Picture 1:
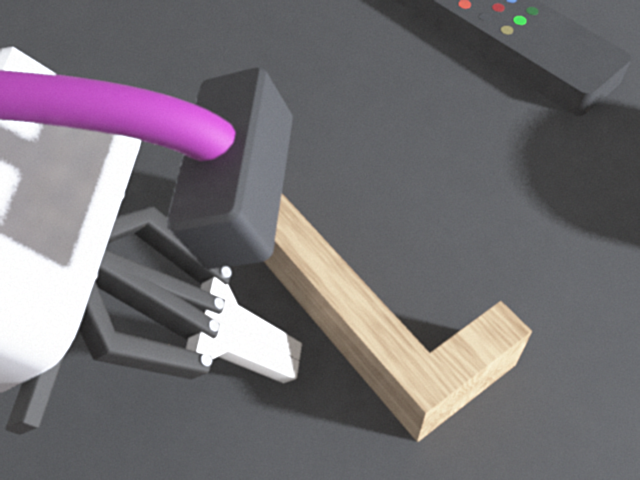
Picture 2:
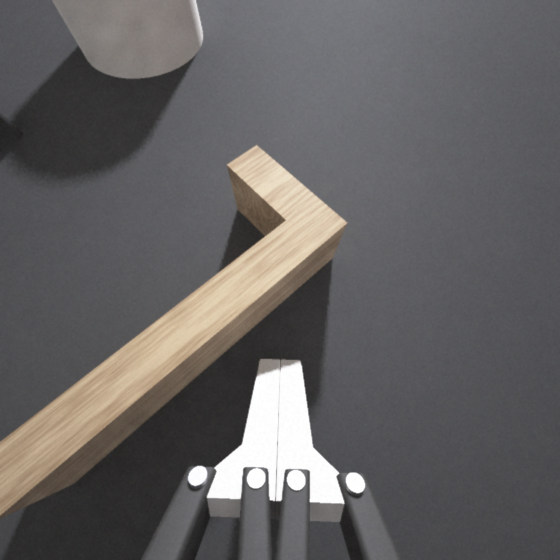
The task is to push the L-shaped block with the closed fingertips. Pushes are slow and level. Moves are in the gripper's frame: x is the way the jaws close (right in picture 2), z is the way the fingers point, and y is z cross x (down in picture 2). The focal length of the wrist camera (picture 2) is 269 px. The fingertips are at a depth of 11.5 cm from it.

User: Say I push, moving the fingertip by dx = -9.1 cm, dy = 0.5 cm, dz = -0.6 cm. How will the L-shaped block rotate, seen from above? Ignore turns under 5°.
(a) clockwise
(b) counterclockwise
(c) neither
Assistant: a

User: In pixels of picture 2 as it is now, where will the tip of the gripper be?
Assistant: [63, 378]

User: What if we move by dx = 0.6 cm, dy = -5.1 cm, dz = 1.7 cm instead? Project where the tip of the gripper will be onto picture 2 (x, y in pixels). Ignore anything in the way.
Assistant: [298, 241]

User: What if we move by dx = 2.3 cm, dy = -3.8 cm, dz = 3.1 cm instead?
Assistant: [331, 259]
